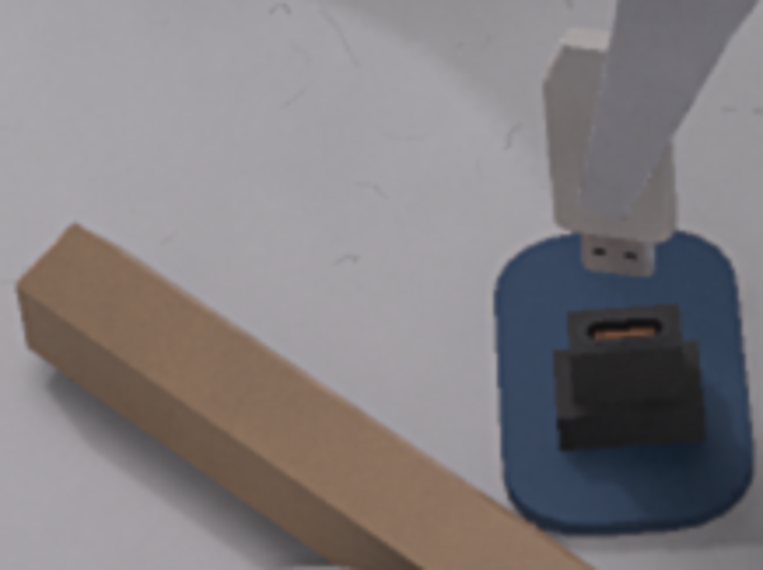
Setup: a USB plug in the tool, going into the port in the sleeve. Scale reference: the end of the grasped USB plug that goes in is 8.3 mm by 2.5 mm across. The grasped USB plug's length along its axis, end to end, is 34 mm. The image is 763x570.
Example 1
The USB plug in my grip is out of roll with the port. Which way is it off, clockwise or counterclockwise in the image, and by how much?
Clockwise, by 17°.
